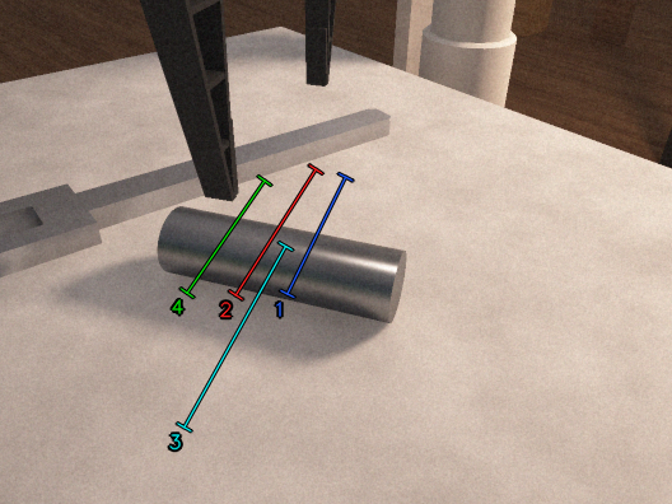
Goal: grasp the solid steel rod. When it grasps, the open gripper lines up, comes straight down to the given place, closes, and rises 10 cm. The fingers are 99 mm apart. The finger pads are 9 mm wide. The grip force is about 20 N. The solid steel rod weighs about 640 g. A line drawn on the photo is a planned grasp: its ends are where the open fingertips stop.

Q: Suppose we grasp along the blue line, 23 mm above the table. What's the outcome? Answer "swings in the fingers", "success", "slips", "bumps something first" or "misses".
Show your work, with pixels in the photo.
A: Open fingertips: [287, 293] and [345, 177]
Way in: clear.
The fingers overlap it by 8 mm from their tips.
They meet a corner or a slope.
That's too steep for friction to hold.
Answer: slips
